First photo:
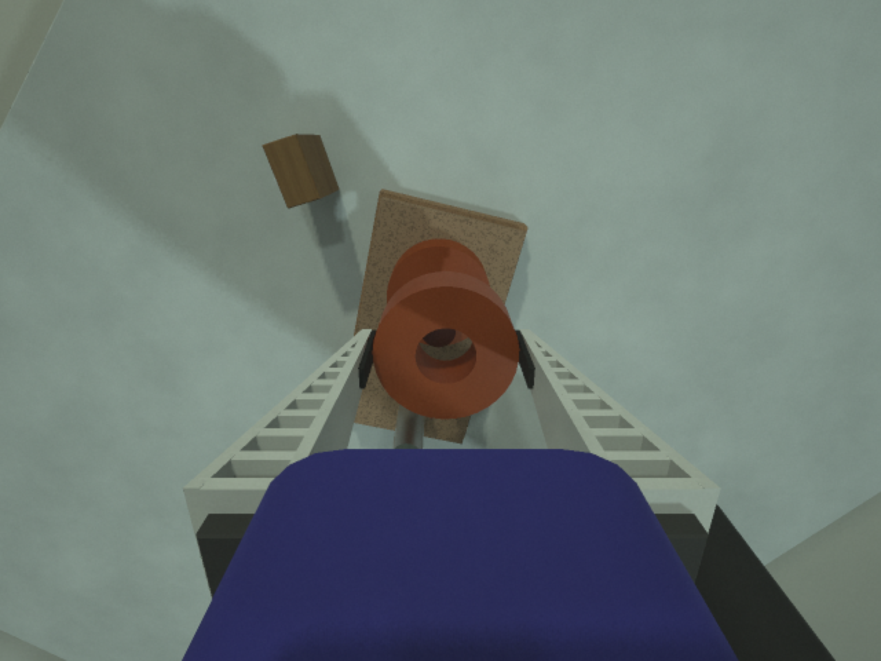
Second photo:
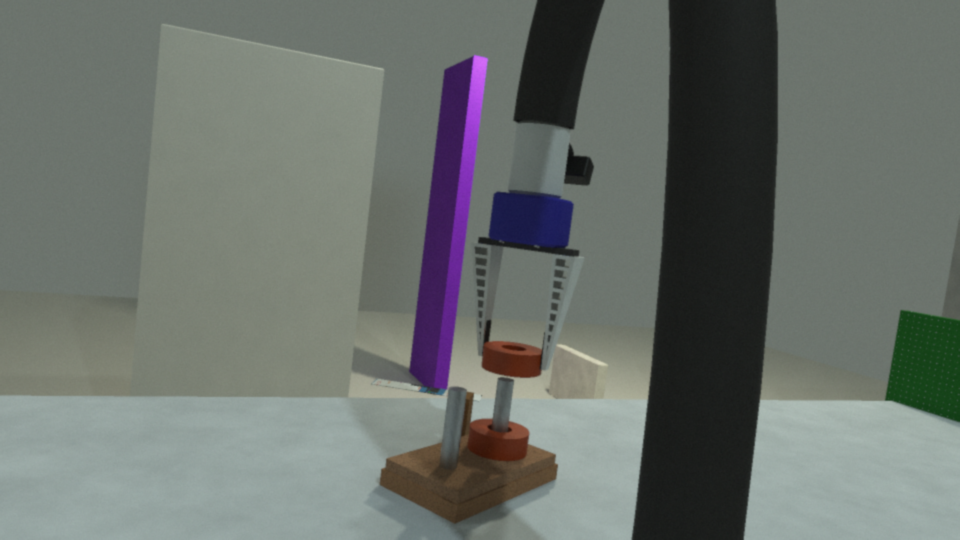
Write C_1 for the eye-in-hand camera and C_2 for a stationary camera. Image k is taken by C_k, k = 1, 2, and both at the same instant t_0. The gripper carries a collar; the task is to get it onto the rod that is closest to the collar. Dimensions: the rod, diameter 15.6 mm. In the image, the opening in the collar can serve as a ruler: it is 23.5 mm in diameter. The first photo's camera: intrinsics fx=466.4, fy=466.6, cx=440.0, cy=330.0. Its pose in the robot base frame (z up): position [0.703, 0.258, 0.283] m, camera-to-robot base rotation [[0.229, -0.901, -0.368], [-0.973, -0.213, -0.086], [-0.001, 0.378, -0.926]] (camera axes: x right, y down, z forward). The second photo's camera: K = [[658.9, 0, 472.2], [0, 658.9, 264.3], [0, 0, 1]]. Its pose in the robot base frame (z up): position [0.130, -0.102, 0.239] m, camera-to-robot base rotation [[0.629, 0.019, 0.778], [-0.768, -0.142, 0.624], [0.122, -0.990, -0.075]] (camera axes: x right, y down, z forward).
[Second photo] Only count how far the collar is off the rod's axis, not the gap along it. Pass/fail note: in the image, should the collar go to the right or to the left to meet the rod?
To the left
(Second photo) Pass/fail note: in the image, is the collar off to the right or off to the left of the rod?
Off to the right
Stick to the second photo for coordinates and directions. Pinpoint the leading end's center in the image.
x=511, y=369
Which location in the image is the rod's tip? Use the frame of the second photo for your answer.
x=505, y=379
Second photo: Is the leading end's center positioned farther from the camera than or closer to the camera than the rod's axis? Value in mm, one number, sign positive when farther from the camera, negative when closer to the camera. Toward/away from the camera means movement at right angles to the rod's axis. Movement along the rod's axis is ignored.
0.8
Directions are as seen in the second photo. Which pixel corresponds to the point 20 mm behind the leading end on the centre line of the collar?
x=513, y=348
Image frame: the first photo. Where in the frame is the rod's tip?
x=438, y=331
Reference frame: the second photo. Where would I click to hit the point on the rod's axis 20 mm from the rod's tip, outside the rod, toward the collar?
x=508, y=358
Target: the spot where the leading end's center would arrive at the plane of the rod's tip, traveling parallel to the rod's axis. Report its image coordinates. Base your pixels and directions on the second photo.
x=509, y=379
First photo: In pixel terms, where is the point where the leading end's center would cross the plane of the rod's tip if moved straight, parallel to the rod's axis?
x=445, y=327
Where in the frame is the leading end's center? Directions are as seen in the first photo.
x=445, y=335
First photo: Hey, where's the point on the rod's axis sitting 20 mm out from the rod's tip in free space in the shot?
x=438, y=350
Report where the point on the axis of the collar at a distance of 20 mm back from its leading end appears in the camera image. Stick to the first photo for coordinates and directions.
x=445, y=356
